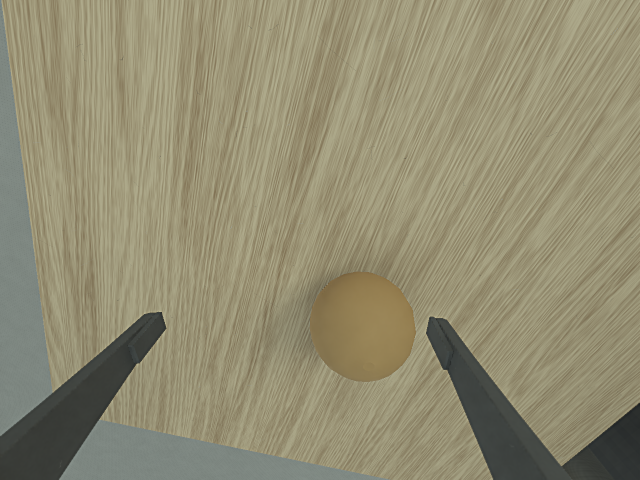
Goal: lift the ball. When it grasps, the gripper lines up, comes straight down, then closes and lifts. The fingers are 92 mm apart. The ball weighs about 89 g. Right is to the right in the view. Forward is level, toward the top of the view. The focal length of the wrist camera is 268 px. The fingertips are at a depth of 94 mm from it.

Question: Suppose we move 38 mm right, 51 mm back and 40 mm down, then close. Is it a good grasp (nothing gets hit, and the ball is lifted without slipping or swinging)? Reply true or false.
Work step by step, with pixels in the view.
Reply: Open fingertips: (290, 343) and (455, 346)
Their height above the table: 54 mm
Way in: clear.
The fingers overlap it by 12 mm from their tips.
They meet a corner or a slope.
That's too steep for friction to hold.
Answer: false

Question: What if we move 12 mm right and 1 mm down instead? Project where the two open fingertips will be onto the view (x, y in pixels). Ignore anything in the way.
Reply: (199, 317) and (460, 322)

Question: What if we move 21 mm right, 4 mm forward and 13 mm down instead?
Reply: (233, 289) and (472, 293)

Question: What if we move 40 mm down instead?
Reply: (209, 264) and (398, 267)

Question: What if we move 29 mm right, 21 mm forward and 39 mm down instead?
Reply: (264, 225) and (469, 228)

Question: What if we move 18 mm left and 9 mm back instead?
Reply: (122, 337) and (373, 342)

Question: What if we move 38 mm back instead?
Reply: (186, 393) and (411, 398)

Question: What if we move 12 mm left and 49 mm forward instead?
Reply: (82, 178) and (413, 182)
